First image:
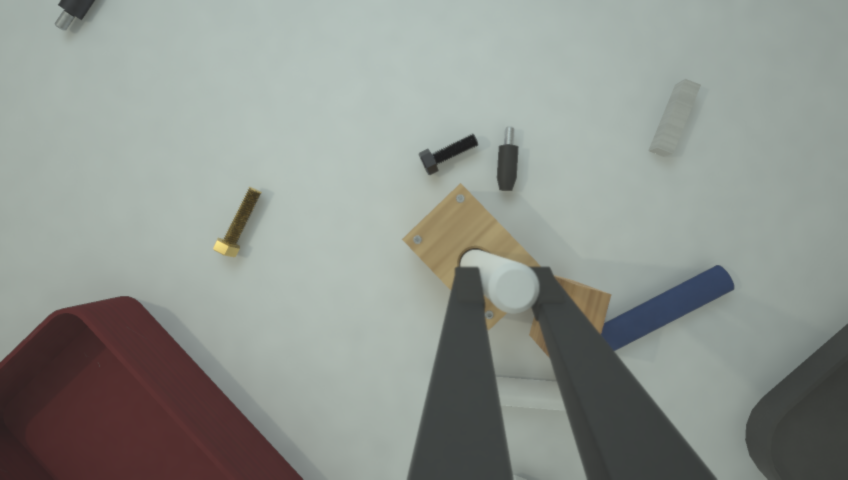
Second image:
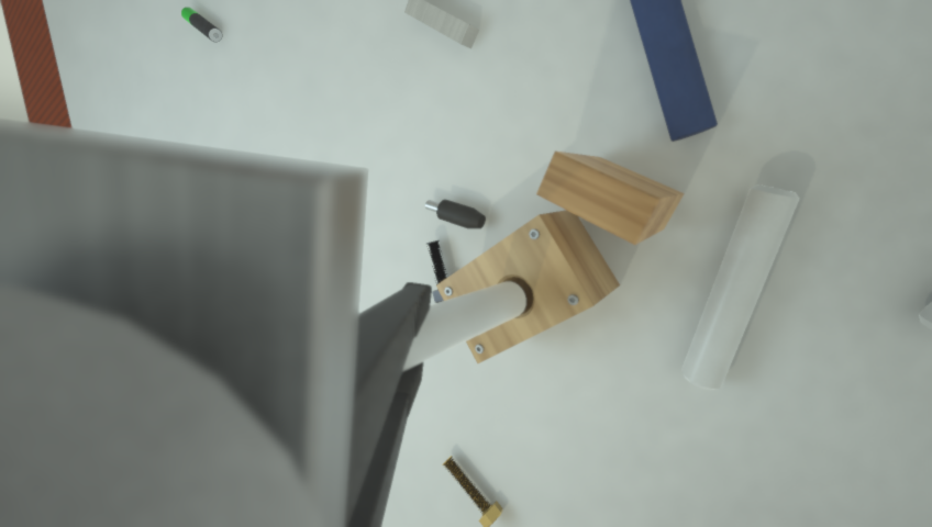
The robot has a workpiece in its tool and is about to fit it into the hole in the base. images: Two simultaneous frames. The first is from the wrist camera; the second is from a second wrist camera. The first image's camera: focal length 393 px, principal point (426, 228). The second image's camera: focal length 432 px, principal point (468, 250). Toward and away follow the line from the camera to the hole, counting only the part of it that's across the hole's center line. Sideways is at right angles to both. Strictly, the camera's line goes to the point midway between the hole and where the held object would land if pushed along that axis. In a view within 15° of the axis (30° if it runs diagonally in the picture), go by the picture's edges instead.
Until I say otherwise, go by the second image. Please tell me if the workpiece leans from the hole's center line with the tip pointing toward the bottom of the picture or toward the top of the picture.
Down
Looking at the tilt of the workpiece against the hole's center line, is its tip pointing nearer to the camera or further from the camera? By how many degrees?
Further, 2°
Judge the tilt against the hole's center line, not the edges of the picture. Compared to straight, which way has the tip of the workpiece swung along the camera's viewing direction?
Away from the camera
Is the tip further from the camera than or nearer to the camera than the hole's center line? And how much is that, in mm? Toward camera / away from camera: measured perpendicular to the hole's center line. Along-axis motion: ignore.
Further, 0.3 mm
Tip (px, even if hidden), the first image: (475, 264)
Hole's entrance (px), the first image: (475, 264)
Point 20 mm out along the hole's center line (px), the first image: (480, 268)
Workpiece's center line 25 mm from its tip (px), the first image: (483, 270)
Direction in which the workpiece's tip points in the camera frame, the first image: [-0.02, 0.01, 1.00]
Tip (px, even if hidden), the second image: (511, 298)
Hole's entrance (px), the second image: (514, 296)
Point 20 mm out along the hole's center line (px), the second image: (489, 308)
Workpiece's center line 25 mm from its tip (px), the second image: (479, 311)
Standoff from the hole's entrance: 2.3 mm
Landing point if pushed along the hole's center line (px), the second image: (514, 297)
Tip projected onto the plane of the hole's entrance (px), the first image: (474, 264)
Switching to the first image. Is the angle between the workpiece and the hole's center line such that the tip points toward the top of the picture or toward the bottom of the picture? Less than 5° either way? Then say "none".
none
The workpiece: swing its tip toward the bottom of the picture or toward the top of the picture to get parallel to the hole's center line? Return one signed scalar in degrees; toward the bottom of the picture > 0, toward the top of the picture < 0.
0
